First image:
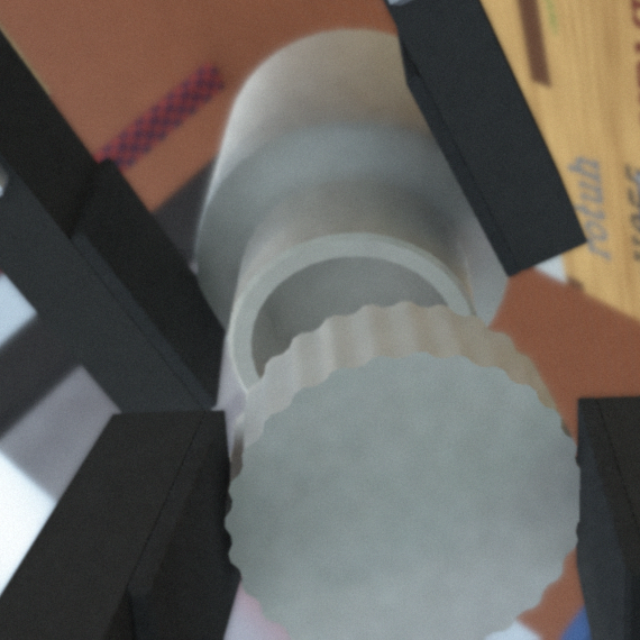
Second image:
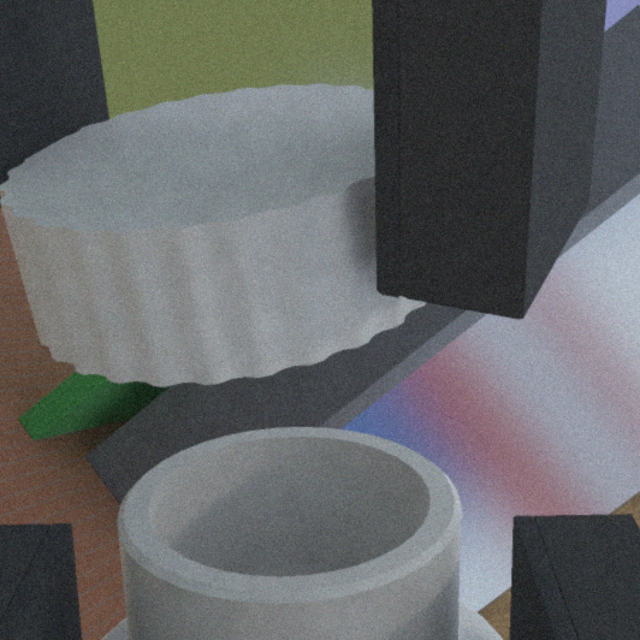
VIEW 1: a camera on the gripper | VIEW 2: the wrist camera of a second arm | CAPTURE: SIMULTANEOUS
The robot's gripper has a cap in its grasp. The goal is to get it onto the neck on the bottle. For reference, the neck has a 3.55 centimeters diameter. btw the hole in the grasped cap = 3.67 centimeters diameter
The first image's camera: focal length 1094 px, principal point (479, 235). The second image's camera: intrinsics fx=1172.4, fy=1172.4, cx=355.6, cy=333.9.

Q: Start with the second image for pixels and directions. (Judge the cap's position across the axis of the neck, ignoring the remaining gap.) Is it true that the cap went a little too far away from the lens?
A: Yes
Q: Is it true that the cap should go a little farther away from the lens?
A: No
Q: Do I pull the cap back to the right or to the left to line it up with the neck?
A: right
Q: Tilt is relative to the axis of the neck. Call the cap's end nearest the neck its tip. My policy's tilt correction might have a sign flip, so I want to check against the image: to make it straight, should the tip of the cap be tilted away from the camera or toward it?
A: The tip should be tilted toward the camera.
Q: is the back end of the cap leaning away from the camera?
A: no
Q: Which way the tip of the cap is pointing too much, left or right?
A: It points too much to the right.
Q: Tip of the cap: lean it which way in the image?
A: Left
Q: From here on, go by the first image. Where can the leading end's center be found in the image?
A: (397, 452)
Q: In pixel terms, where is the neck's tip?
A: (355, 346)
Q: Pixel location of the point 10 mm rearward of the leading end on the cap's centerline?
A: (406, 496)
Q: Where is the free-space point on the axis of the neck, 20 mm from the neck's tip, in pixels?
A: (355, 433)
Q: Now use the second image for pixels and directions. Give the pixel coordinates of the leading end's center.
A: (242, 283)
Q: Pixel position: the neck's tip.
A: (290, 498)
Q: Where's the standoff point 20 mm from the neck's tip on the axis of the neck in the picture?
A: (283, 318)
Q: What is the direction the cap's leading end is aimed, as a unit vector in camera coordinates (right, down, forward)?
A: [0.13, 0.88, 0.45]
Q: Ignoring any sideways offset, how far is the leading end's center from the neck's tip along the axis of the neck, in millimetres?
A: 22.6 mm
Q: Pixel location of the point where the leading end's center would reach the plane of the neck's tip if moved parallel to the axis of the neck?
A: (252, 483)
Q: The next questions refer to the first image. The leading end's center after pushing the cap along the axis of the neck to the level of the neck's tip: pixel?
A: (392, 352)
